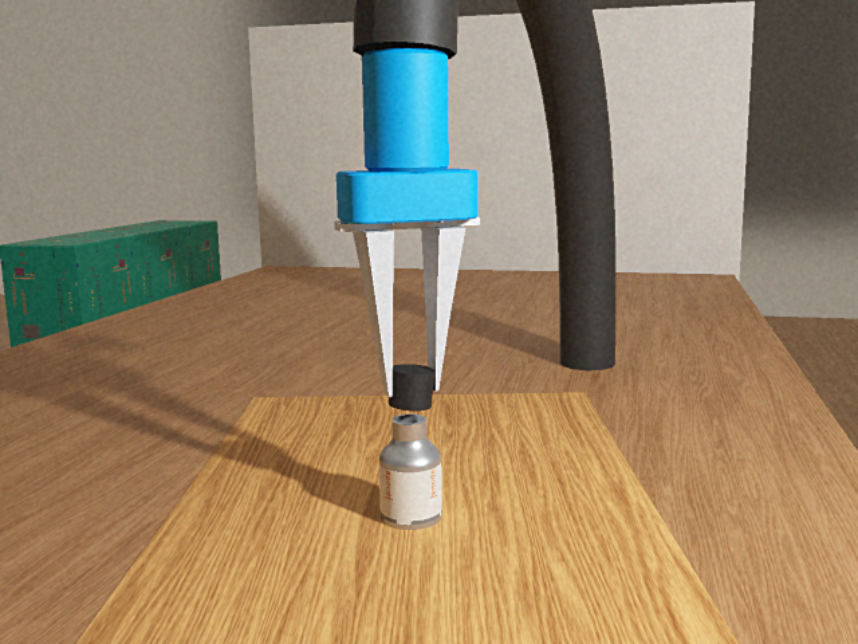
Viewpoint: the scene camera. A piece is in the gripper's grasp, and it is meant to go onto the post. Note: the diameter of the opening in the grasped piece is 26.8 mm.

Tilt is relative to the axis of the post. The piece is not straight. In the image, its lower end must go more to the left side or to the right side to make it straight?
right
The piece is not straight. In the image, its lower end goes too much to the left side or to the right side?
left
